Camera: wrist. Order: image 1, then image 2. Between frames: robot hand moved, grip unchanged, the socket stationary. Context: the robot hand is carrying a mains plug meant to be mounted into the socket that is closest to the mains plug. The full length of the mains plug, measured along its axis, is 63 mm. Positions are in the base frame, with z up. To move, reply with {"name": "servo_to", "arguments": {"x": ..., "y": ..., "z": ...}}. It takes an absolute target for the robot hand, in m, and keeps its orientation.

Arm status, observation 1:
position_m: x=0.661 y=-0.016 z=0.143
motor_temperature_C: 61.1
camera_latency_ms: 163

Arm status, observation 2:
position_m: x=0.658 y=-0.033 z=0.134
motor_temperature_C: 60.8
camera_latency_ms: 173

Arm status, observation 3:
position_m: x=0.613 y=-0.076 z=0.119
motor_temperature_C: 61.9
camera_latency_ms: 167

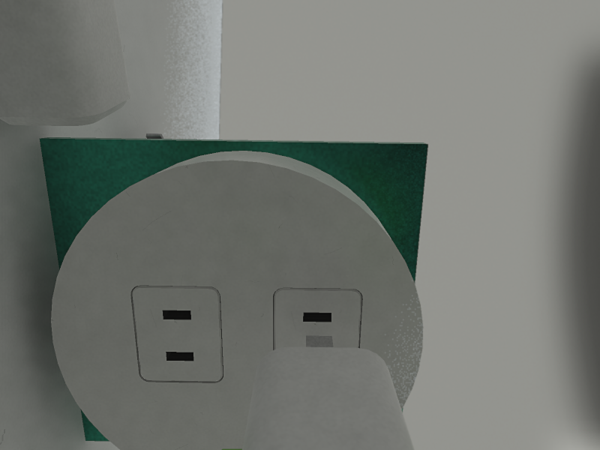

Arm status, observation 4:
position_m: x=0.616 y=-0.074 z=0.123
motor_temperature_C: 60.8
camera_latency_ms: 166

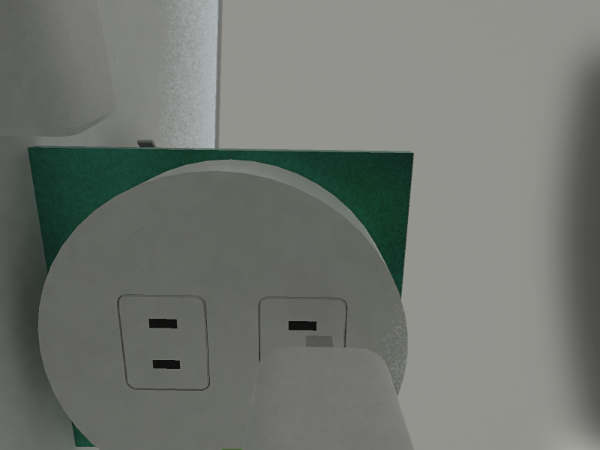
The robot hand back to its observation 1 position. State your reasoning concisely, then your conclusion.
Now at x=0.616 y=-0.074 z=0.123
Move by x=0.045 y=0.058 z=0.020
x: 0.616 + 0.045 = 0.661
y: -0.074 + 0.058 = -0.016
z: 0.123 + 0.020 = 0.143
Final answer: {"name": "servo_to", "arguments": {"x": 0.661, "y": -0.016, "z": 0.143}}
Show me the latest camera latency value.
166 ms
